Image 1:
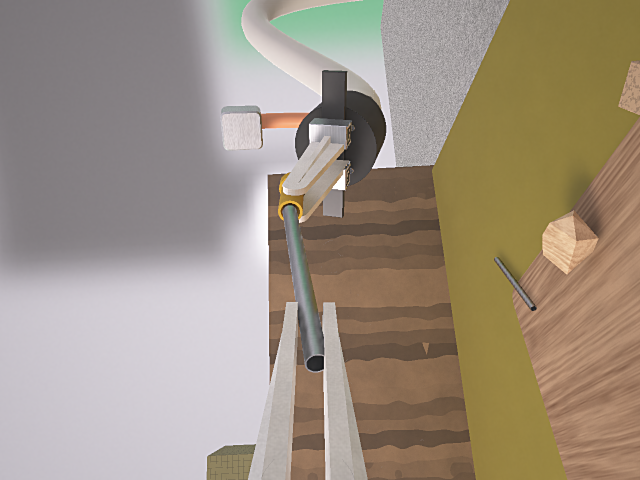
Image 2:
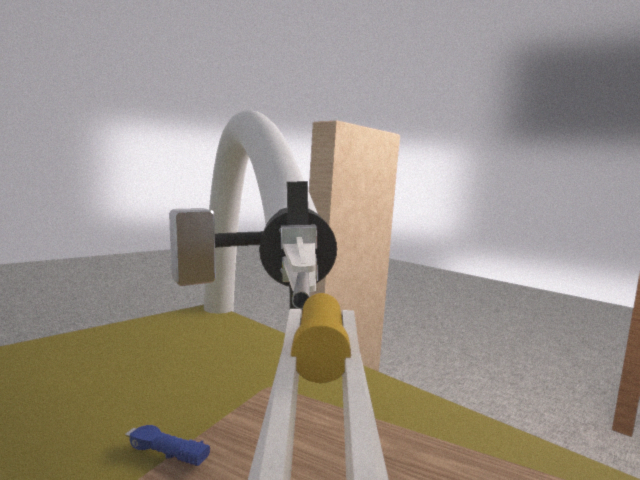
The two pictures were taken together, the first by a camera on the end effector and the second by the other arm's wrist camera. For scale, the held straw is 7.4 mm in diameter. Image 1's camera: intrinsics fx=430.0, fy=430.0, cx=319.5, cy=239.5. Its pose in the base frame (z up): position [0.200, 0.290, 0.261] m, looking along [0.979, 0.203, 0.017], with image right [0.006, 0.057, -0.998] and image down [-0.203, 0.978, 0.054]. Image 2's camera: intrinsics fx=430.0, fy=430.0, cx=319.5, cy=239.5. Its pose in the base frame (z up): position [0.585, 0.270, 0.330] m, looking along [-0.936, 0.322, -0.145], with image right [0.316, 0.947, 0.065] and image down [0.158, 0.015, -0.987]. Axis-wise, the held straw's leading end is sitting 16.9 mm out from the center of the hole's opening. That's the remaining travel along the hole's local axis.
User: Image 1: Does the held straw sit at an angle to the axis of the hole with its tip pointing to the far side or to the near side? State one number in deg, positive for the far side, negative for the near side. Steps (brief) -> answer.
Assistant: If it were straight, the held straw would be seen about 27° from end-on
It's seen about 25° from end-on
Its tail end leans 27 - 25 = 2° to the near side, so its tip points to the far side
Answer: 2
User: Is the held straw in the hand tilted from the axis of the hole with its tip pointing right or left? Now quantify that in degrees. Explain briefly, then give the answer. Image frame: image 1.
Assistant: Tip at (289, 211)
50 mm back along its center line: (298, 261)
If it were straight, that would be at (283, 265)
The difference has a component of 14.2 px right
At about 2.38 px/mm, that's 14.2 / 2.38 = 6.0 mm
Its tail end leans asin(6.0 / 50) = 7° that way, so its tip points left
Answer: 7° left
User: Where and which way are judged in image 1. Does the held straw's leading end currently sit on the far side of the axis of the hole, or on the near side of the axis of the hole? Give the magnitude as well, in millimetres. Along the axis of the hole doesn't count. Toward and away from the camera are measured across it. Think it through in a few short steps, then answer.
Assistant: Image 1: tip at (289, 211), hole at (290, 211)
Image 2: tip at (300, 300), hole at (321, 311)
Let g be the gap along the axis, d the offset away from image 1's camera, and s the offset to the right in image 1
s ≈ -0.4 mm
In image 1 it looks 0.0 mm out along the axis: 0.46 g + 0.89 d = 0.0
In image 2 it looks -8.6 mm across the axis (right is positive): 0.99 d + 0.14 s = -8.6
Solving: g = 16.7 mm, d = -8.6 mm
Answer: 8.6 mm to the near side
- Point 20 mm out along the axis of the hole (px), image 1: (288, 229)
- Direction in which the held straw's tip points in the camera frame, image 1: [-0.14, -0.47, 0.87]
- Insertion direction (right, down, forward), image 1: [-0.01, -0.51, 0.86]
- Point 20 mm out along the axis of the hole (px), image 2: (322, 296)
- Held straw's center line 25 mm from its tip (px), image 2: (301, 291)
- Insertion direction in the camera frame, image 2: [-0.01, 0.15, -0.99]
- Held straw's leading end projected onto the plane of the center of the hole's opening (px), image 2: (298, 313)
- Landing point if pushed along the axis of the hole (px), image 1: (291, 197)
